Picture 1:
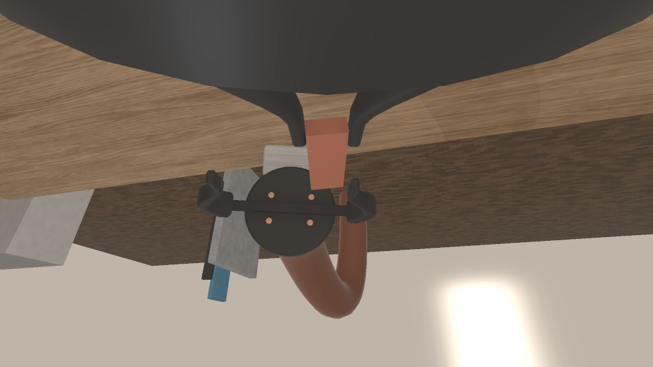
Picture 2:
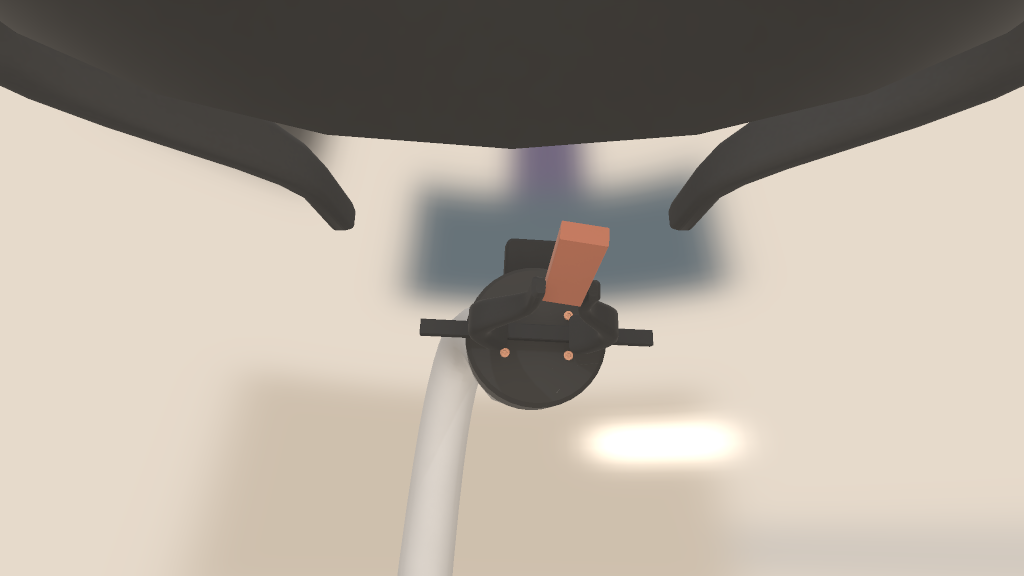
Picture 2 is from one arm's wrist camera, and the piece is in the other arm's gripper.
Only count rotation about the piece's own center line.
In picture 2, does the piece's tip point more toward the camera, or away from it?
toward
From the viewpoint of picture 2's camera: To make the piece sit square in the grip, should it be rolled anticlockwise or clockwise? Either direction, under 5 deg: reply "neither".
anticlockwise
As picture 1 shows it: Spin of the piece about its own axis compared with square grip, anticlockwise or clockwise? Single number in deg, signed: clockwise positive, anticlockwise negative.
-7
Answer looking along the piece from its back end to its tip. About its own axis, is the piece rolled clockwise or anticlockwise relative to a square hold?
anticlockwise
